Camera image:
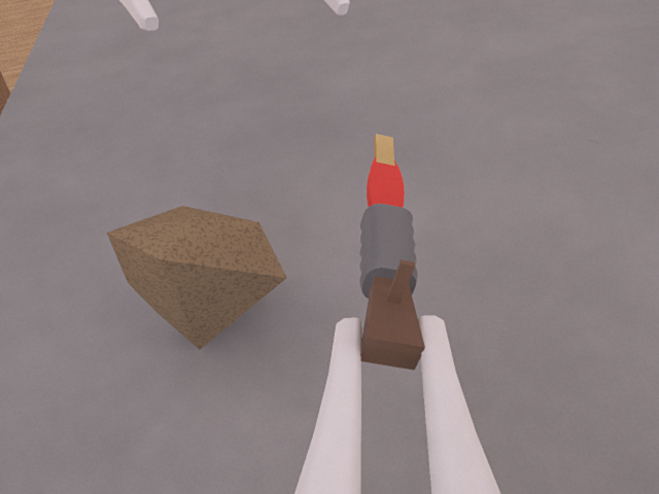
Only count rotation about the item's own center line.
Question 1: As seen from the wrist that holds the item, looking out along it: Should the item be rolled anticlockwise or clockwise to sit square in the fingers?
Anticlockwise

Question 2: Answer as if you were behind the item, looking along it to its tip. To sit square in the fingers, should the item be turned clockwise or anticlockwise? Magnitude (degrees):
17° anticlockwise

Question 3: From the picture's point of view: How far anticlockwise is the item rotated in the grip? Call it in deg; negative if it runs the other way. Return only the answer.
-17
